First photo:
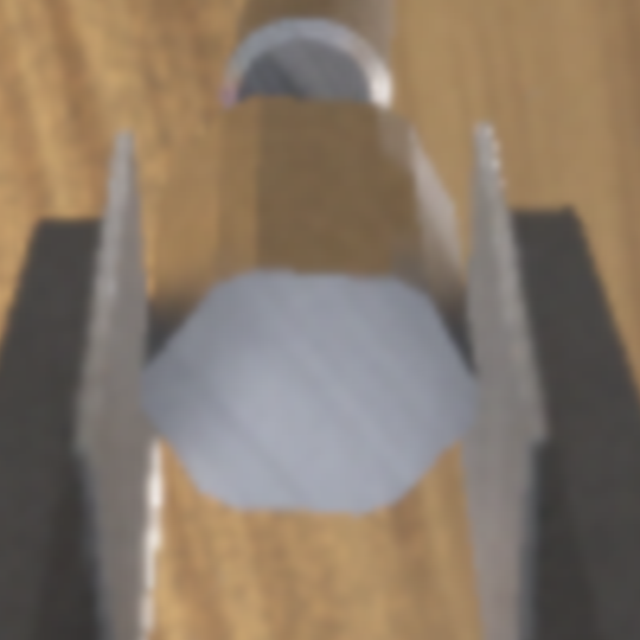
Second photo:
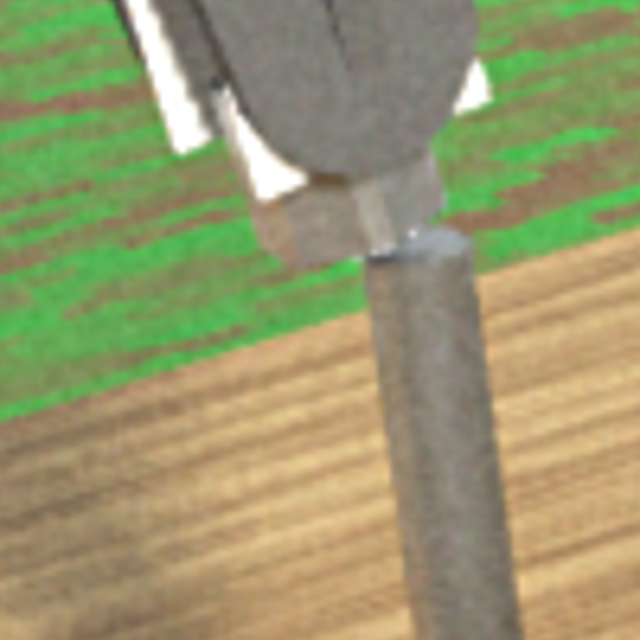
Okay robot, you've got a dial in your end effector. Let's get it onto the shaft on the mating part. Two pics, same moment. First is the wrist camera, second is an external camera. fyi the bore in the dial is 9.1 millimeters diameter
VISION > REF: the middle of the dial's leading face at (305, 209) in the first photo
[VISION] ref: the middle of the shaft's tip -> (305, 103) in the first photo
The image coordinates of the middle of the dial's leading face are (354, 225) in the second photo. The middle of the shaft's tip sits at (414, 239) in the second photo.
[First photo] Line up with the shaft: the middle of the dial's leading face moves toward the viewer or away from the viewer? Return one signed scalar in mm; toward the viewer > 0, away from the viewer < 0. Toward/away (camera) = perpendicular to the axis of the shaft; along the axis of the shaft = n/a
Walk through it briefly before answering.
The first photo: leading end at (305, 209), shaft at (305, 103)
The second photo: leading end at (354, 225), shaft at (414, 239)
Let g be the gap along the axis, d the offset away from the first photo's camera, and s the offset to the right in the first photo
s ≈ 0.7 mm
In the first photo it looks 5.4 mm out along the axis: 0.38 g + 0.93 d - 0.01 s = 5.4
In the second photo it looks 1.7 mm out along the axis: 0.97 g - 0.07 d - 0.25 s = 1.7
Solving: g = 2.3 mm, d = 4.9 mm
Answer: 4.9
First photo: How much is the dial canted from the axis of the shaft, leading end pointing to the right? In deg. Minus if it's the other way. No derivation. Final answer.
-5
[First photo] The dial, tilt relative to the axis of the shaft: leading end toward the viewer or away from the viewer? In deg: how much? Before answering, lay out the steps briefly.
If it were straight, the dial would be seen about 26° from end-on
It's seen about 36° from end-on
Its tail end leans 36 - 26 = 10° away from the viewer, so its leading end points toward the viewer
Answer: Toward, 10°
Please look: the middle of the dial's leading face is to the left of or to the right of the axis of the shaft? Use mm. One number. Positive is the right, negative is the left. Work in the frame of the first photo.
0.7
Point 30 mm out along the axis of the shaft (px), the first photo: (260, 420)
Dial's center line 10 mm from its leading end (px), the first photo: (308, 336)
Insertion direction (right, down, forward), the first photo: [0.05, -0.36, 0.93]
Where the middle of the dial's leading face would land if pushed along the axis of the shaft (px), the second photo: (357, 253)
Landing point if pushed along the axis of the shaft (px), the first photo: (308, 190)
